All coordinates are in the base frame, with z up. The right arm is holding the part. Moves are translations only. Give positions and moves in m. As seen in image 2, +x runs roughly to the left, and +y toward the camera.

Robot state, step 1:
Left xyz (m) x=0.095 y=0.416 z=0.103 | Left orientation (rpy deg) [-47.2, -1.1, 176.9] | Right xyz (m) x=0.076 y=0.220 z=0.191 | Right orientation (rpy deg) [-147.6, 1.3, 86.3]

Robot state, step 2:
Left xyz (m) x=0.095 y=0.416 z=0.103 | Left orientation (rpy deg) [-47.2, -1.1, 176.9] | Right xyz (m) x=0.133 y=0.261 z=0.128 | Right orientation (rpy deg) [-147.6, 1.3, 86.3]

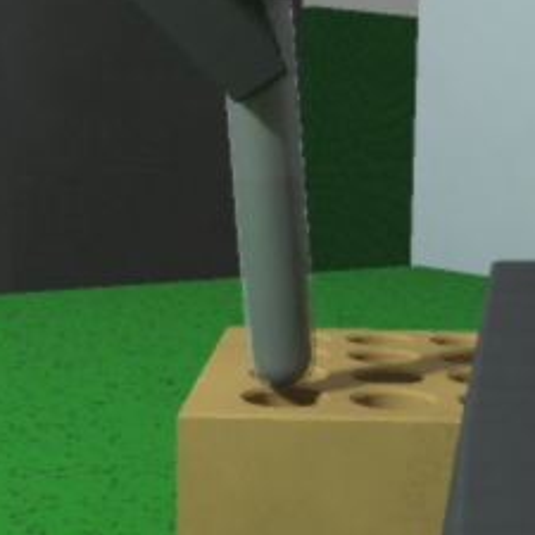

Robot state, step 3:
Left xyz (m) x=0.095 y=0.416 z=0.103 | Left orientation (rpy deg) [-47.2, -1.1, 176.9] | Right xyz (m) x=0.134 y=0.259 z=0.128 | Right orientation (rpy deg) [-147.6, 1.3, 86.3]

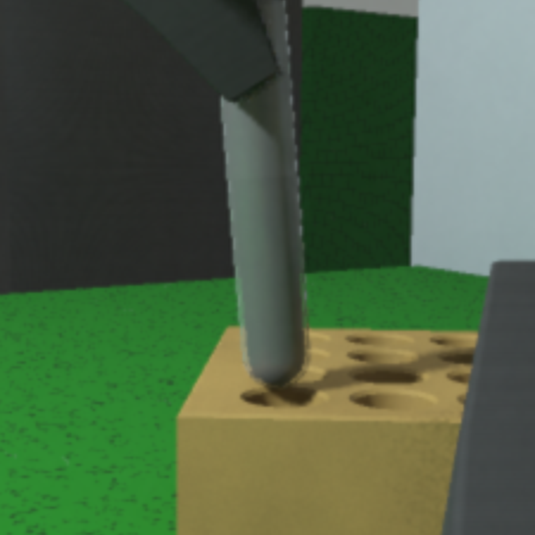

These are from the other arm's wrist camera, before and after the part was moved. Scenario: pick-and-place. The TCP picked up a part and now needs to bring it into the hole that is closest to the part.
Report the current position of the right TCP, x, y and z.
x=0.134 y=0.259 z=0.128
